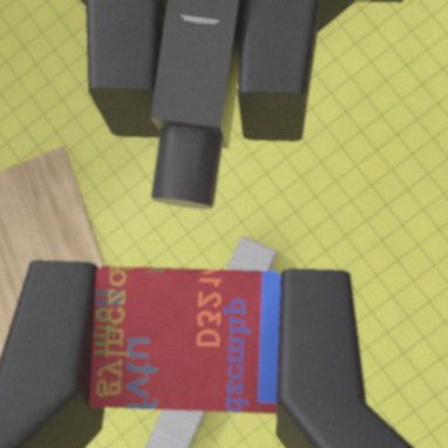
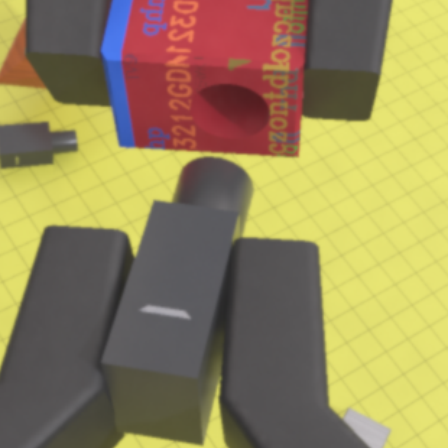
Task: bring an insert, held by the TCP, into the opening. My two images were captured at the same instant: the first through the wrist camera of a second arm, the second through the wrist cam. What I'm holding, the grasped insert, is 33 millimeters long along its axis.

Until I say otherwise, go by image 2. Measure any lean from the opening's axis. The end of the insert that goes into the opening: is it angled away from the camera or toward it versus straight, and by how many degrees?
Away from the camera, 2°

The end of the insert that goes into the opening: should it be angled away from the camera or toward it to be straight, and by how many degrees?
Toward the camera, 2°

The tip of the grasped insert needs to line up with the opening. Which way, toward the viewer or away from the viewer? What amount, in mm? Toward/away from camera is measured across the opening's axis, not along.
toward, 1.3 mm

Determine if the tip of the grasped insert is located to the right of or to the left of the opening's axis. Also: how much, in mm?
left, 0.5 mm

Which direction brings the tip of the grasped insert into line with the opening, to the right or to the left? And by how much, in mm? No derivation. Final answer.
right, 0.5 mm

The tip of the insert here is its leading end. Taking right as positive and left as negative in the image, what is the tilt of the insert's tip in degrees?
6°

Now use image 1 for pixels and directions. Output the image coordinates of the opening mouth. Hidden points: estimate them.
[173, 273]

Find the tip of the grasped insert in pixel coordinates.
[182, 203]

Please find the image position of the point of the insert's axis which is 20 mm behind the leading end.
[200, 75]

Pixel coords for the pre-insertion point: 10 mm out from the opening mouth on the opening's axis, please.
[176, 207]

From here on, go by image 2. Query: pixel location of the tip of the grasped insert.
[217, 181]

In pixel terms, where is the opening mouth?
[229, 112]

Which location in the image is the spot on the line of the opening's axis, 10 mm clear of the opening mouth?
[222, 170]

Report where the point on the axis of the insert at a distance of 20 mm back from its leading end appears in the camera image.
[182, 308]

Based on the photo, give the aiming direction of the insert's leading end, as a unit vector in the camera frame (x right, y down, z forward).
[0.17, -0.79, 0.59]

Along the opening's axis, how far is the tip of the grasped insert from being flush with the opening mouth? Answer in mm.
10.8 mm

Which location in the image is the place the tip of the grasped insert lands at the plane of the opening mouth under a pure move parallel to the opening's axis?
[225, 118]

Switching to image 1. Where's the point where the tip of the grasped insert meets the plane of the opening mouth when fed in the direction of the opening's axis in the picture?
[179, 273]

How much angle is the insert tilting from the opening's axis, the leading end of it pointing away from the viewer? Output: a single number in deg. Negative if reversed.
4

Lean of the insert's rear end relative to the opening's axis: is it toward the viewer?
yes
